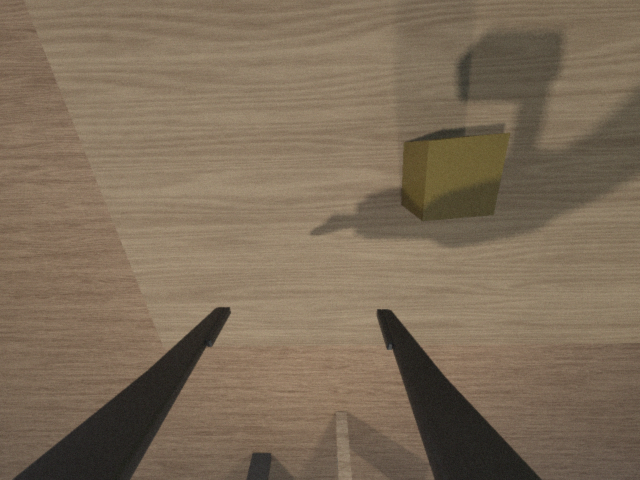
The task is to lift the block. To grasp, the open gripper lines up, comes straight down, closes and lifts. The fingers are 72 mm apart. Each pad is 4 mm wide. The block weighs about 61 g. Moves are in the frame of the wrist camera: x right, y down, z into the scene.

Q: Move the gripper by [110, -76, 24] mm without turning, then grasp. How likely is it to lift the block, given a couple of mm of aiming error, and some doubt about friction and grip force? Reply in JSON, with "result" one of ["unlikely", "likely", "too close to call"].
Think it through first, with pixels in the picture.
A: Open fingertips: [429, 172] and [550, 172]
Their height above the table: 23 mm
Way in: a finger hits the block at [440, 172].
Answer: {"result": "unlikely"}

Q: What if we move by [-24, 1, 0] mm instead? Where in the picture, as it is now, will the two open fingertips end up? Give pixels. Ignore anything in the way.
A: [183, 312] and [327, 314]

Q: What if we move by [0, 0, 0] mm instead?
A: [230, 309] and [375, 311]

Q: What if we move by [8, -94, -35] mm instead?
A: [213, 66] and [425, 65]

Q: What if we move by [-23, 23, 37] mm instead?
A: [218, 326] and [327, 328]
